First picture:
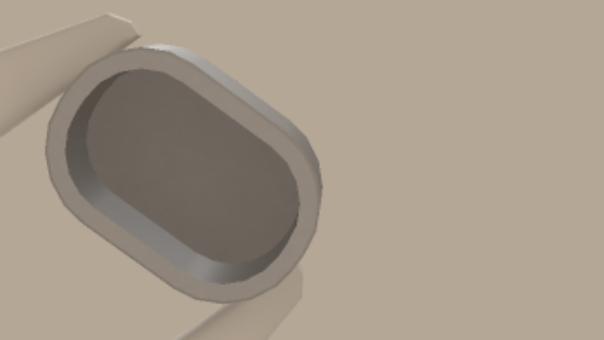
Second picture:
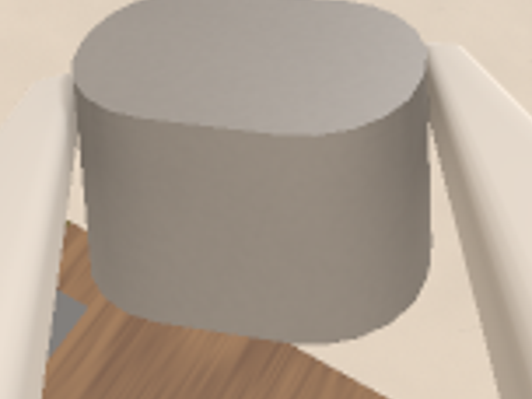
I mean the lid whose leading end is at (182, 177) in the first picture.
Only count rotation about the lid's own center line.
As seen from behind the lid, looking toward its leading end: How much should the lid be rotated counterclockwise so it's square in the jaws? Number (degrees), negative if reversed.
20

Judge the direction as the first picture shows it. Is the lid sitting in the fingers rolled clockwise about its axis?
No
